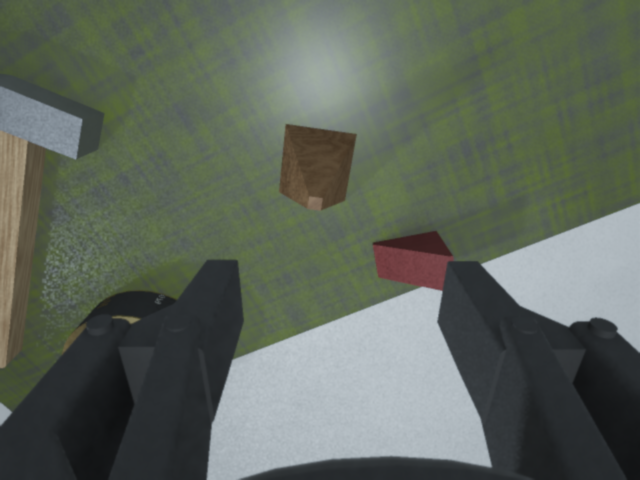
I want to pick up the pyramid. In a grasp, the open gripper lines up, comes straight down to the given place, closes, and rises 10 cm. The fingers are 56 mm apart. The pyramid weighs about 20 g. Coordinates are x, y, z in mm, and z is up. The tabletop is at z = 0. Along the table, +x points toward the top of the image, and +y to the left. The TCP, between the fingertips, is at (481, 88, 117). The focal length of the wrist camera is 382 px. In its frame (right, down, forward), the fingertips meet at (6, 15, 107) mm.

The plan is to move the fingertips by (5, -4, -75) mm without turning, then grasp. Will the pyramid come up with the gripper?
Yes.

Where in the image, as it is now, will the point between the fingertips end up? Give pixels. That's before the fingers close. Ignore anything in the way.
(341, 189)

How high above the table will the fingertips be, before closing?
41 mm
